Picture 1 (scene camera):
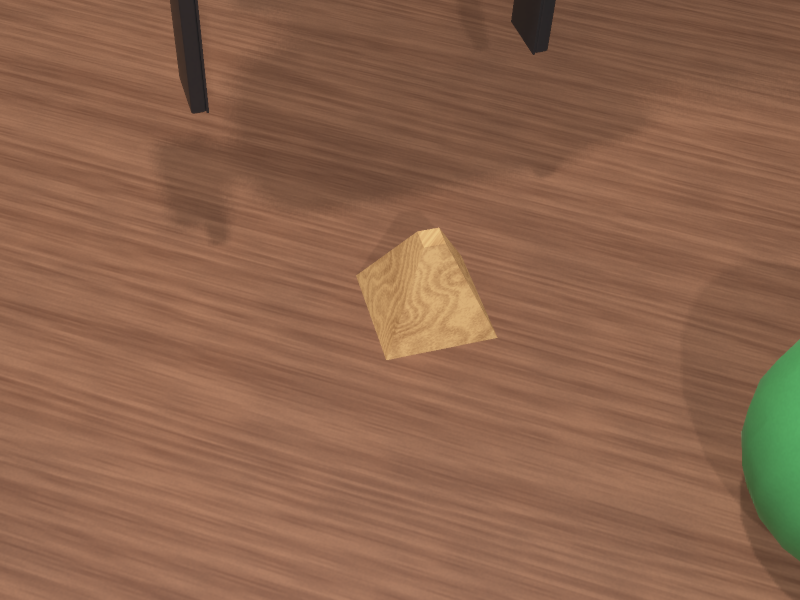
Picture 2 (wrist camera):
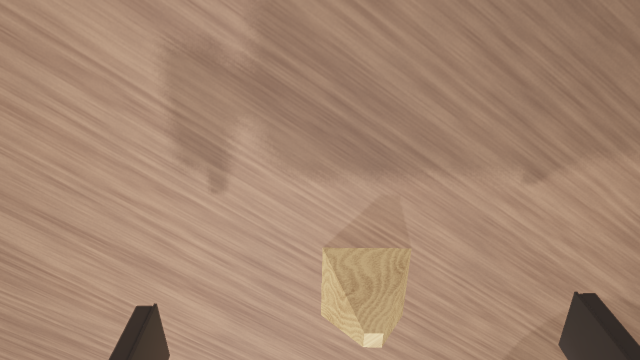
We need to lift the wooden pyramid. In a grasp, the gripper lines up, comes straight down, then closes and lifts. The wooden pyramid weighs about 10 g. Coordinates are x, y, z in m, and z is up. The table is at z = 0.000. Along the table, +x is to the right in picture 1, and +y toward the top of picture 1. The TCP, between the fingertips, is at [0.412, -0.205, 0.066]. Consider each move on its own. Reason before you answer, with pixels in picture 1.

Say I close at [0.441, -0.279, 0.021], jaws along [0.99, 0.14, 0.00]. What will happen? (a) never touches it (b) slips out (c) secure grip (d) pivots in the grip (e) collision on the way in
Open fingertips: [283, 368] and [626, 338]
Their height above the table: 0.021 m
Way in: clear.
Between the pads: nothing. They close 0.019 m to the side of it.
Answer: a

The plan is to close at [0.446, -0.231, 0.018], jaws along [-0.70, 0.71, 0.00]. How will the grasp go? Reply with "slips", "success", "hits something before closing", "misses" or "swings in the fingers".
Open fingertips: [360, 162] and [590, 331]
Their height above the table: 0.018 m
Way in: clear.
The fingers overlap it by 0.007 m from their tips.
They meet a corner or a slope.
That's too steep for friction to hold.
Answer: slips

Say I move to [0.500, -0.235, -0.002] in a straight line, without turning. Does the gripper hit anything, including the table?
Path of the gripper's tip: [367, 65] to [626, 296]
Height above the table: 0.066 m to -0.002 m
After 0.078 m, a finger hits the wooden pyramid at [407, 277].
Answer: Yes.

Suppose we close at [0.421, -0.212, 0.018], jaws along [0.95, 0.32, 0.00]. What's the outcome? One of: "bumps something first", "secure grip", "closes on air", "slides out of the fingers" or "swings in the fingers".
Open fingertips: [240, 229] and [531, 169]
Their height above the table: 0.018 m
Way in: clear.
Between the pads: nothing. They close 0.014 m to the side of it.
Answer: closes on air

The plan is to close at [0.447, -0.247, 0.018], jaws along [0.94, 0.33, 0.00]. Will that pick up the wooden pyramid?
Open fingertips: [317, 314] and [619, 243]
Their height above the table: 0.018 m
Way in: clear.
The fingers overlap it by 0.013 m from their tips.
Width at the pads: 0.018 m
Once gripped, the pads press on it about 25° from head-on.
Weight: about 10 g
Center of mass: [427, 286], 0.005 m horizontally from the middle of where it's gripped
The pads can hold that.
Answer: Yes.

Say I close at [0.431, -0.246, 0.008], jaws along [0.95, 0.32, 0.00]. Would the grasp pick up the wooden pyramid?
Open fingertips: [265, 333] and [565, 265]
Their height above the table: 0.008 m
Way in: clear.
The fingers overlap it by 0.024 m from their tips.
Width at the pads: 0.028 m
Once gripped, the pads press on it about 25° from head-on.
Weight: about 10 g
Center of mass: [427, 286], 0.003 m horizontally from the middle of where it's gripped
The pads can hold that.
Answer: Yes

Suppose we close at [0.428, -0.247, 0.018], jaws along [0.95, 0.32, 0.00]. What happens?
Open fingertips: [252, 312] and [560, 244]
Their height above the table: 0.018 m
Way in: clear.
The fingers overlap it by 0.014 m from their tips.
Width at the pads: 0.019 m
Once gripped, the pads press on it about 25° from head-on.
Weight: about 10 g
Center of mass: [427, 286], 0.001 m horizontally from the middle of where it's gripped
The pads can hold that.
Answer: It's held firmly, and lifts cleanly.
